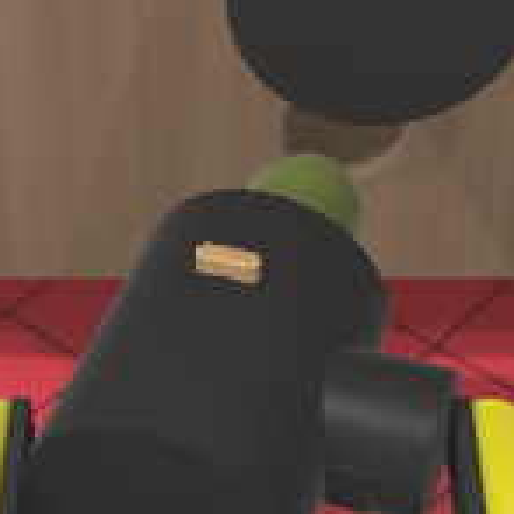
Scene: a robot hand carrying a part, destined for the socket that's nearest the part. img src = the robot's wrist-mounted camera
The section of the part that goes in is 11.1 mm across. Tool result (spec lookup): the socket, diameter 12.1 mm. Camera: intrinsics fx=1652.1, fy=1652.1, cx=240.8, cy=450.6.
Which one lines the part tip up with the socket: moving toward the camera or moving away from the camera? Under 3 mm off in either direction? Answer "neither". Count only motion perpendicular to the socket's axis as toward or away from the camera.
neither
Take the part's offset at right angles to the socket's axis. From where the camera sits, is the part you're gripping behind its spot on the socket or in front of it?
In front
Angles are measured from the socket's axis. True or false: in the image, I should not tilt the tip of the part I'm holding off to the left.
False
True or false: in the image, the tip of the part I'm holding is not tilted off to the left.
True
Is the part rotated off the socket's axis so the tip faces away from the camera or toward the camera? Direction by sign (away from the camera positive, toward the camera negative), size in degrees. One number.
2
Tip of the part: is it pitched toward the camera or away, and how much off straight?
Away, 2°
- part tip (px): (316, 186)
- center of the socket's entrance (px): (344, 131)
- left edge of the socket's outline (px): (280, 136)
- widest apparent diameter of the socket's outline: 127 px
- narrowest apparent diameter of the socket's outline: 103 px
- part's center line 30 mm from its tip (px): (210, 410)
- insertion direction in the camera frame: [0.00, -0.74, 0.68]
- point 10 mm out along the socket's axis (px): (348, 198)
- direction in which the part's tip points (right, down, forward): [0.31, -0.70, 0.65]
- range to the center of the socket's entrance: 16.0 cm
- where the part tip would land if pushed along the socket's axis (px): (313, 127)
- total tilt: 18 degrees
